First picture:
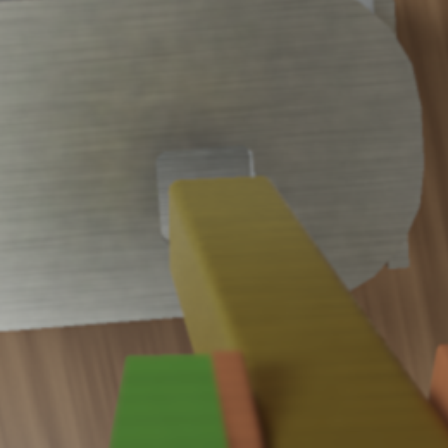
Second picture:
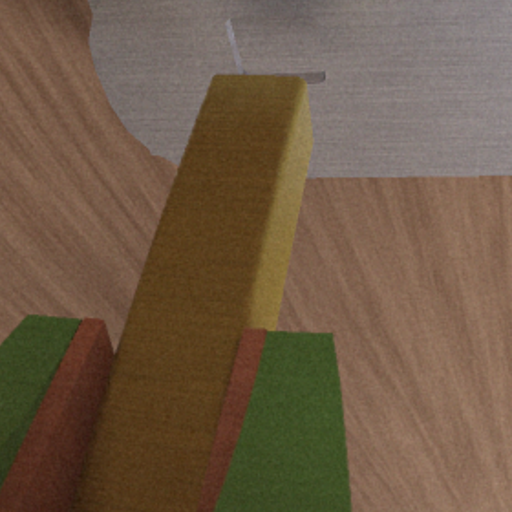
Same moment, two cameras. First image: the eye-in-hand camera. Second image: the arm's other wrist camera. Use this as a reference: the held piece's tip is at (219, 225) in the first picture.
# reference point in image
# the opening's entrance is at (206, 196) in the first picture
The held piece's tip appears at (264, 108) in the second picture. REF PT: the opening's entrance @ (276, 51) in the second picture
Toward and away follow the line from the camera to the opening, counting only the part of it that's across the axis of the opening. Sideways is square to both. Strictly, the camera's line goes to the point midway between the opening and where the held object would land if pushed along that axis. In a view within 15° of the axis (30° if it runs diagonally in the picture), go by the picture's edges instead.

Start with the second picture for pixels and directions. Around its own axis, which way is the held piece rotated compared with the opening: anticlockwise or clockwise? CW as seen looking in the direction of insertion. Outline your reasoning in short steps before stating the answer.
Across its tip, its midline runs from (224, 106) to (305, 109)
Matched to the opening, that would run from (224, 108) to (305, 108)
So it's rolled about 3° clockwise
Answer: Clockwise

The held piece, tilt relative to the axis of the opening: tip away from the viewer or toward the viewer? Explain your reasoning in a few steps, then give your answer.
If it were straight, the held piece would be seen about 47° from end-on
It's seen about 44° from end-on
Its rear end leans 47 - 44 = 3° toward the viewer, so its tip points away from the viewer
Answer: Away

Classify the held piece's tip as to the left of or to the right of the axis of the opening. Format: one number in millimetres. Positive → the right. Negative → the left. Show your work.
Tip at (264, 108), opening at (276, 51)
Gap along the axis ≈ 11.9 mm
Pushed straight in, it lands at (276, 51)
Its miss has a component of 0.2 px to the left
Scale that way ≈ 6.68 px/mm
Offset = 0.2 / 6.68 = 0.0 mm
Answer: 0.0

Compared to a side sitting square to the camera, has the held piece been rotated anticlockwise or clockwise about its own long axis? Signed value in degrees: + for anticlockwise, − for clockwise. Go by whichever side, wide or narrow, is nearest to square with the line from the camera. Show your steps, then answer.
Across its tip, its midline runs from (224, 106) to (305, 109)
Square to the camera, that would run from (224, 96) to (304, 119)
So it's rolled about 19° anticlockwise
Answer: 19

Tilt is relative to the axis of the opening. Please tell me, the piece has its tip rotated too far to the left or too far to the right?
Too far to the right.
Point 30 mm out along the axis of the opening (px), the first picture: (246, 282)
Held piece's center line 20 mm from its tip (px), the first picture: (256, 302)
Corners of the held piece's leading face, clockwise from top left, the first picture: (174, 183), (264, 179), (264, 266), (175, 270)
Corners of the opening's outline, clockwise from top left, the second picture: (223, 18), (315, 14), (327, 83), (241, 85)
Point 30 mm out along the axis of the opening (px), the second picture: (243, 214)
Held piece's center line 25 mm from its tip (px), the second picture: (223, 252)
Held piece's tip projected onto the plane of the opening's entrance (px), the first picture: (206, 196)
